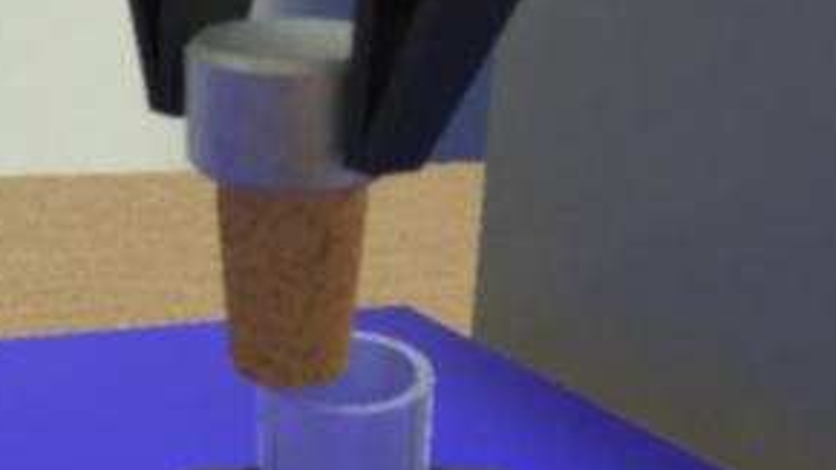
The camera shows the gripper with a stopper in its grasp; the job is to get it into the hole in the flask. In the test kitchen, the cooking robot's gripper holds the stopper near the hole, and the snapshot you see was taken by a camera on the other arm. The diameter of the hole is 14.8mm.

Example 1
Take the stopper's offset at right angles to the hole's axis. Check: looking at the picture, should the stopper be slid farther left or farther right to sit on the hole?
Farther right
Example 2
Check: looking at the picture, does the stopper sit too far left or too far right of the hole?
Too far left
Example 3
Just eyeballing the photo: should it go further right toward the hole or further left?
It should go further right.
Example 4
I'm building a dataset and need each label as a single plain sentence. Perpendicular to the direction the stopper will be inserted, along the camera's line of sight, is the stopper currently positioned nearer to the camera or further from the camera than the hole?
It is positioned nearer to the camera.
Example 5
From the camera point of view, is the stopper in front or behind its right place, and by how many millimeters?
In front, 3 mm
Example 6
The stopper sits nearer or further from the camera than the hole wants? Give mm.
Nearer, 3 mm.
